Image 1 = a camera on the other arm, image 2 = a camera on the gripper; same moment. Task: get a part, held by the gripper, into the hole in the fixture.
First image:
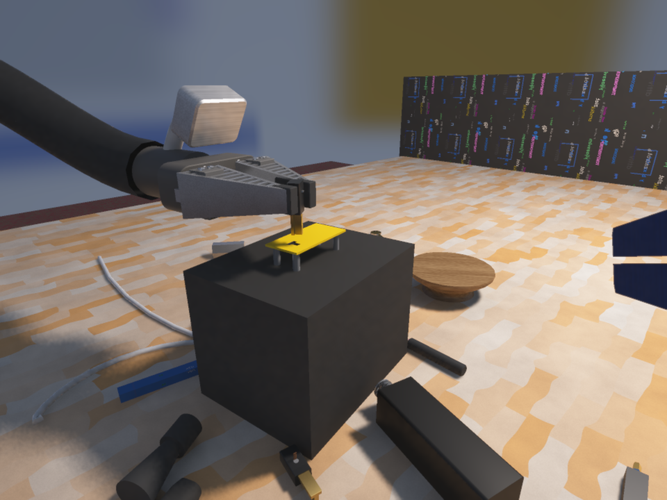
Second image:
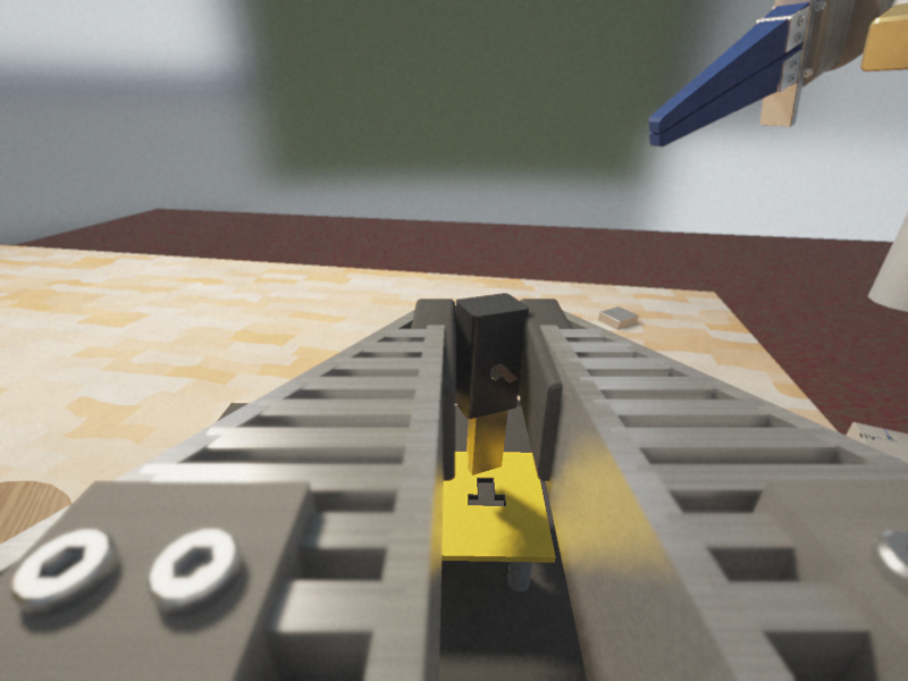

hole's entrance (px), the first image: [294, 243]
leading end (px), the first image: [297, 233]
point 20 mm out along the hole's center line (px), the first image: [293, 217]
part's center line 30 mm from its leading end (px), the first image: [295, 193]
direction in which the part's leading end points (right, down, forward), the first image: [0.01, 0.91, 0.40]
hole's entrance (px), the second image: [486, 491]
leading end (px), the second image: [479, 461]
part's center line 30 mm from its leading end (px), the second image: [488, 343]
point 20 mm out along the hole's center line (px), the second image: [489, 422]
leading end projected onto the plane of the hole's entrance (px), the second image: [478, 484]
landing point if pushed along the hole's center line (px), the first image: [297, 243]

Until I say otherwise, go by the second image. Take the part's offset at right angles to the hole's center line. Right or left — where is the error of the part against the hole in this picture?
Left

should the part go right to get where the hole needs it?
yes

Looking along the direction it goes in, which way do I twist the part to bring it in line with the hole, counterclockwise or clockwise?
Twist it 25° clockwise.

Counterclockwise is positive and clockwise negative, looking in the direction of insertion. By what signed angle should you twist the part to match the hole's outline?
-25°

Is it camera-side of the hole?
No.

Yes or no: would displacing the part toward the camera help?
Yes

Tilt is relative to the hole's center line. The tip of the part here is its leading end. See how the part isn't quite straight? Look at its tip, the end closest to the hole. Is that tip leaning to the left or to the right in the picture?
Left

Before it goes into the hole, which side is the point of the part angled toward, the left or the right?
It's angled toward the left.

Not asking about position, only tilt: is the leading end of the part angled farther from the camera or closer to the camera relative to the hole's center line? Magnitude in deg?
closer, 1°
